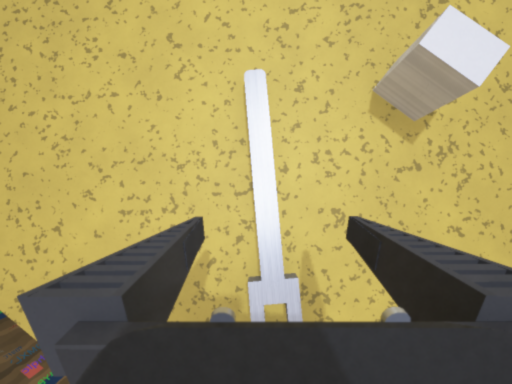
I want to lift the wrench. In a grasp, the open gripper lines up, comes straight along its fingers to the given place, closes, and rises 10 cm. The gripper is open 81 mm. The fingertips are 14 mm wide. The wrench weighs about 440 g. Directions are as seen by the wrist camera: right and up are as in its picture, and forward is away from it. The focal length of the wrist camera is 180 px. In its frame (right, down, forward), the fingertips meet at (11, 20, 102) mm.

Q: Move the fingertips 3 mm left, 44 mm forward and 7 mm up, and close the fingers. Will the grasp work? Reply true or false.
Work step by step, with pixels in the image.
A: Open fingertips: (215, 209) and (315, 208)
Their height above the table: 20 mm
Way in: clear.
Between the pads: nothing. They close 6 mm short of it.
Answer: false
